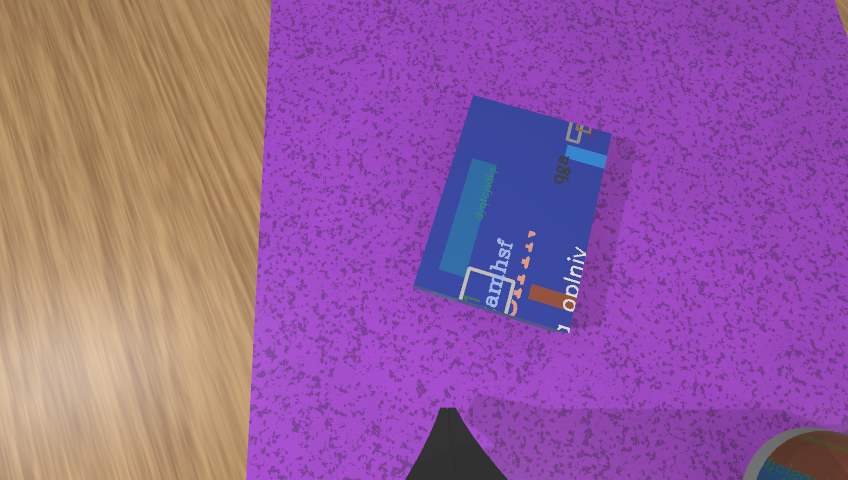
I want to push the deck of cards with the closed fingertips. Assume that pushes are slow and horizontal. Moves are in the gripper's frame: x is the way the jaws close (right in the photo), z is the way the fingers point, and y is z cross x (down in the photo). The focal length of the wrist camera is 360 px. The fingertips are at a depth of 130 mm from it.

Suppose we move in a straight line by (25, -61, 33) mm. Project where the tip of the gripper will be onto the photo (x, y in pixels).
(506, 230)

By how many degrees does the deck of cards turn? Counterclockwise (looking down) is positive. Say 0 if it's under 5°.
0

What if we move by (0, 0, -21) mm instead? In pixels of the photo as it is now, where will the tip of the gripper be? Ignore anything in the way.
(452, 468)

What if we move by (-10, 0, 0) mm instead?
(419, 417)

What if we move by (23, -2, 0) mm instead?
(510, 413)
